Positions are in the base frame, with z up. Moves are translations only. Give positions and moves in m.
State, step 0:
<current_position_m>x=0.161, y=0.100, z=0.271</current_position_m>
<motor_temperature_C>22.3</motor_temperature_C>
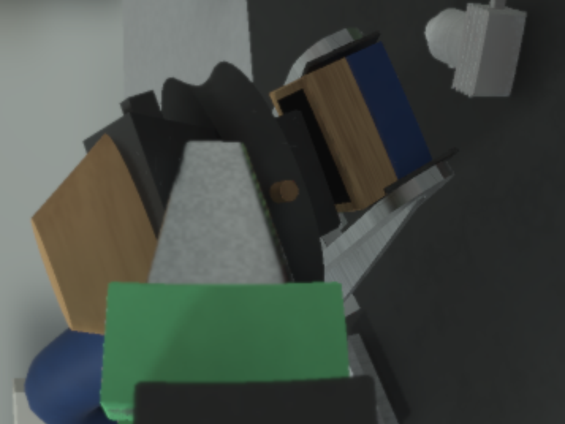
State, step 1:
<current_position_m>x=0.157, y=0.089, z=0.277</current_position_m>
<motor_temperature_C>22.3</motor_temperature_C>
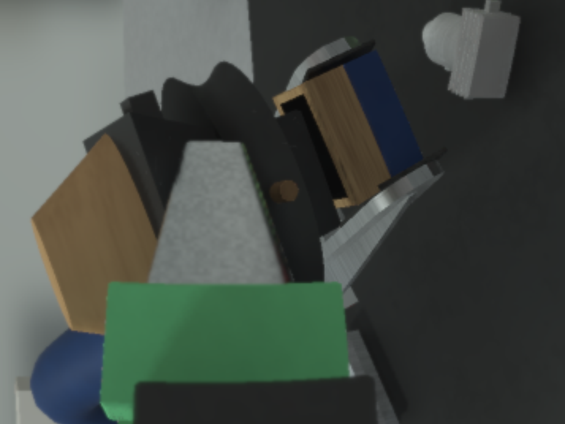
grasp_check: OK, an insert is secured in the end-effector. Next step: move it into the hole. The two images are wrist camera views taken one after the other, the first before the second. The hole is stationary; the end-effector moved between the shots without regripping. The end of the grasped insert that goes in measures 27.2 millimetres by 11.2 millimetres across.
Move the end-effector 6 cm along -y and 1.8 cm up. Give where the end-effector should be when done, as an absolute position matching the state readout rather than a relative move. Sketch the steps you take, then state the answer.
Now at x=0.157, y=0.089, z=0.277
Move by x=0.000, y=-0.060, z=0.018
x: 0.157 + 0.000 = 0.157
y: 0.089 - 0.060 = 0.029
z: 0.277 + 0.018 = 0.295
Final answer: x=0.157, y=0.029, z=0.295
